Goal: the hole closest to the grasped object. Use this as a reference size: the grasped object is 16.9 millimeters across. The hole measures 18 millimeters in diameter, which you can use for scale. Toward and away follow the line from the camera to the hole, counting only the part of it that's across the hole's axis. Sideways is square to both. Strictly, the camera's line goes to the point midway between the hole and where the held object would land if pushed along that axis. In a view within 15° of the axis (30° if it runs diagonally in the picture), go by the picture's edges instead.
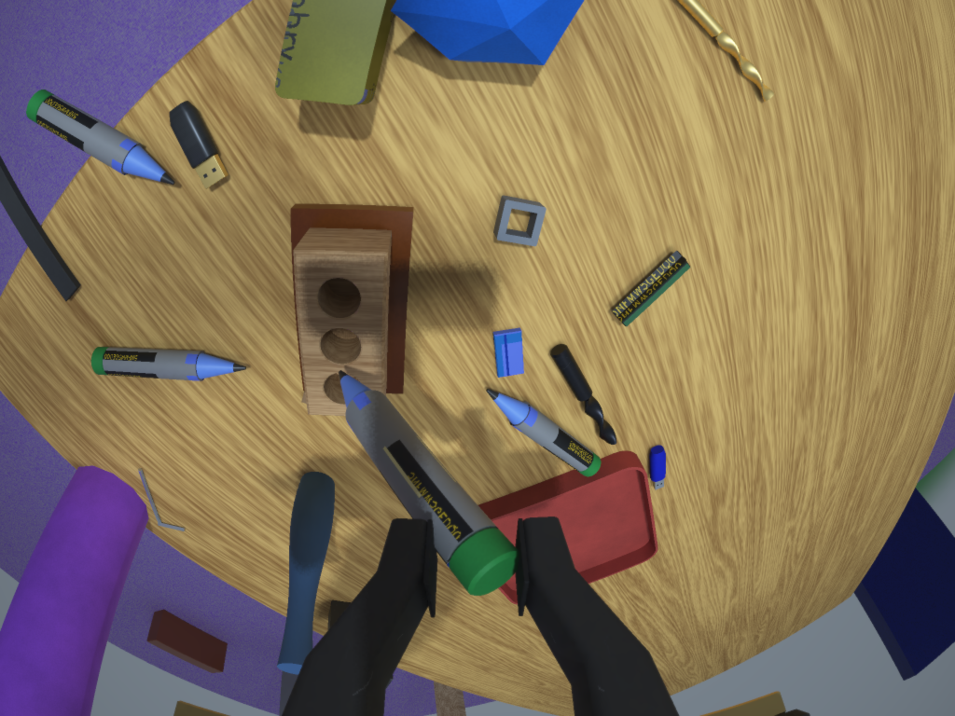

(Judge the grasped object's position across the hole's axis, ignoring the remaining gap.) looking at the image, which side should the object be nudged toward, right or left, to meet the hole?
left
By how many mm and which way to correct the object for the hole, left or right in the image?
2.4 mm left
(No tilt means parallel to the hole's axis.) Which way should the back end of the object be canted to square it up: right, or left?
It should be canted left.
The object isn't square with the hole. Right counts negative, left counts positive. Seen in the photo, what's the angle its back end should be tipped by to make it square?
26°
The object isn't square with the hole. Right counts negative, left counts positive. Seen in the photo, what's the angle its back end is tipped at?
-26°
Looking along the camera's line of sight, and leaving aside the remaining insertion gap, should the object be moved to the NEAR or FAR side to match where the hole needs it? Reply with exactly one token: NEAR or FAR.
NEAR
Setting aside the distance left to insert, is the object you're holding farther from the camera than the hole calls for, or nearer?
Farther
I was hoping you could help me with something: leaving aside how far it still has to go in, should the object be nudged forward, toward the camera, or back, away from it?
forward
